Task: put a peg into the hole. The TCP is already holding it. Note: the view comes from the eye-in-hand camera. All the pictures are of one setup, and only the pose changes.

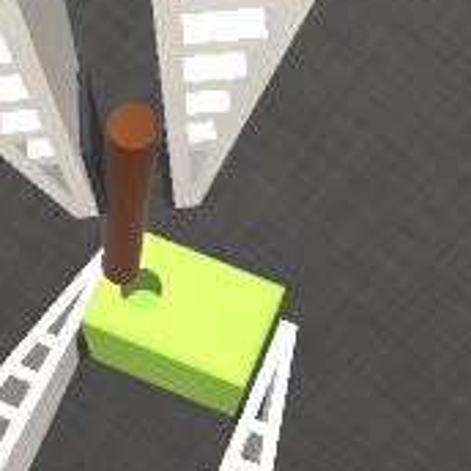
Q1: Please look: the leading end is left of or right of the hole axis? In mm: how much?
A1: 2.9 mm left

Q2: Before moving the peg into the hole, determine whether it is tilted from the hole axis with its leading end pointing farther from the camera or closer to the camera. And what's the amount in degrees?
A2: 0°

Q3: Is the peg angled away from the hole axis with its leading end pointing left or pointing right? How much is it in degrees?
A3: 5° left
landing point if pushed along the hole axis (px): (123, 287)
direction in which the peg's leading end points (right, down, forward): [-0.15, 0.33, 0.93]

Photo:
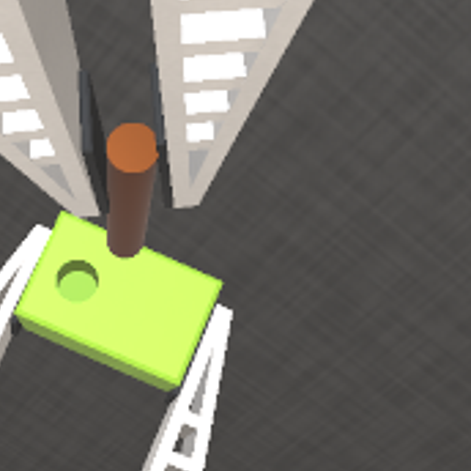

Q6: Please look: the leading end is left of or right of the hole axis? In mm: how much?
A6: 7.7 mm right

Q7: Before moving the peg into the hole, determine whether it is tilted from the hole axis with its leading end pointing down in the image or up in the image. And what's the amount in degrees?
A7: 2° down

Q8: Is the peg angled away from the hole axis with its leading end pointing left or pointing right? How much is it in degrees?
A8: 1° right
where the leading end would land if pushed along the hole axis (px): (123, 248)
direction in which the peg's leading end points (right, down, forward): [-0.14, 0.18, 0.97]

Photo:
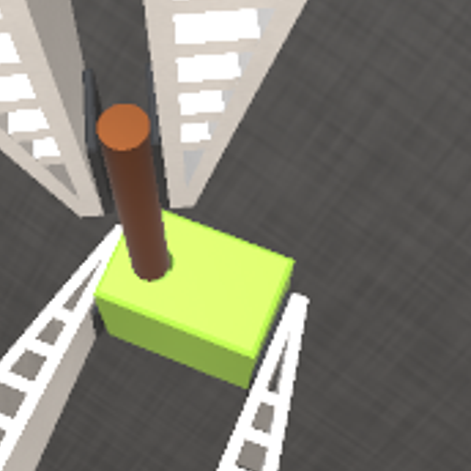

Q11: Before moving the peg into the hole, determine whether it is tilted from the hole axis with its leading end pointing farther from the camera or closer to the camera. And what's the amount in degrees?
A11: 0°

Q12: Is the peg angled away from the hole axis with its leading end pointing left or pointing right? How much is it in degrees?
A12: 0°
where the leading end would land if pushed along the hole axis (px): (155, 287)
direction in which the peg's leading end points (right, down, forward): [-0.02, 0.31, 0.95]
